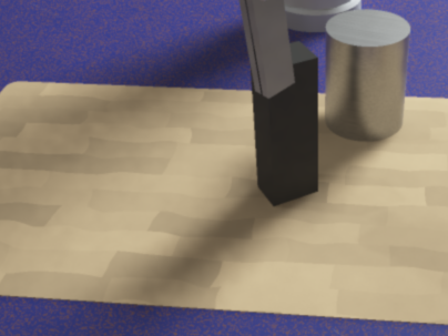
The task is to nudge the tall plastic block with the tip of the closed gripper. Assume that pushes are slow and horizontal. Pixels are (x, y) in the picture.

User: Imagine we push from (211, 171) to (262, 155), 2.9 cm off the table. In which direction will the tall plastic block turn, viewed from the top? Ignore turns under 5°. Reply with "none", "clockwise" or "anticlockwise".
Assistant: clockwise
